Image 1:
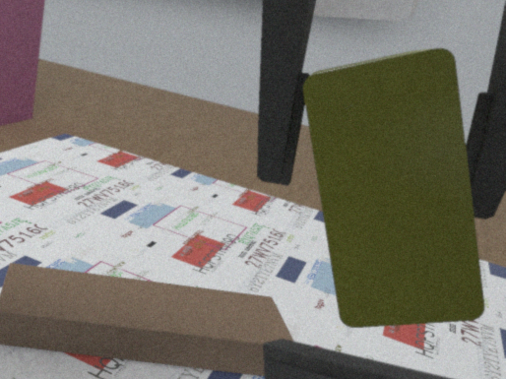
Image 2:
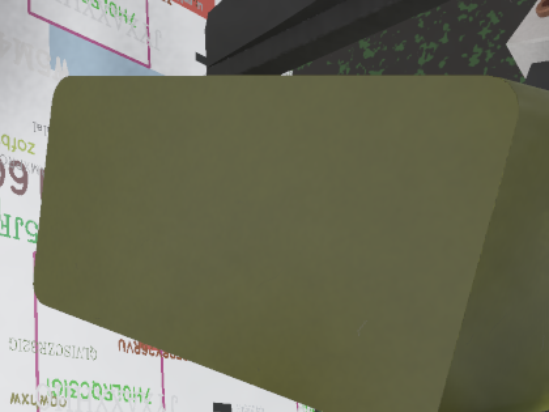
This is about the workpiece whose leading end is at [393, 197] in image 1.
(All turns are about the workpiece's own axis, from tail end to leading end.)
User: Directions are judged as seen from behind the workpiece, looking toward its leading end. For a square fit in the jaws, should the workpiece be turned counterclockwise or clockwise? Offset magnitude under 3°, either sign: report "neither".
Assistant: counterclockwise
